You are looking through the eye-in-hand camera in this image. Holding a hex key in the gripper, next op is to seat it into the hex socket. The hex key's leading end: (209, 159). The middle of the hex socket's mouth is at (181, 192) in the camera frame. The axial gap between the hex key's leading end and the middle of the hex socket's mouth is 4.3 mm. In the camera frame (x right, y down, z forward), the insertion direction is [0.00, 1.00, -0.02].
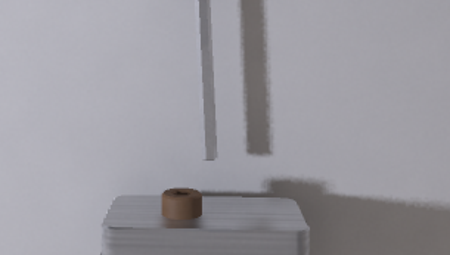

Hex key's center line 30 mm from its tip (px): (203, 20)
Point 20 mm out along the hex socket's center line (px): (181, 92)
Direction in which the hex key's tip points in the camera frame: [0.04, 1.00, -0.02]
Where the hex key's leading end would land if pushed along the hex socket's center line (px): (209, 179)
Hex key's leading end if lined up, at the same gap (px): (181, 170)
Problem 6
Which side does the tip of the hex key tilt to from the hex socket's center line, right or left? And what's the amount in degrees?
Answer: Right, 3°
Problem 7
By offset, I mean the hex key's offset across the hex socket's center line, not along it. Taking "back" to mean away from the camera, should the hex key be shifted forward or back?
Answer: forward
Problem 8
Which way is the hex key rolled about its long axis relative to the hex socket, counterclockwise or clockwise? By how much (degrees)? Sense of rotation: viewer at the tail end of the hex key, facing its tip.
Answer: Unclear from this view: somewhere between 12° clockwise and 31° counterclockwise. A closer look or another angle would help.
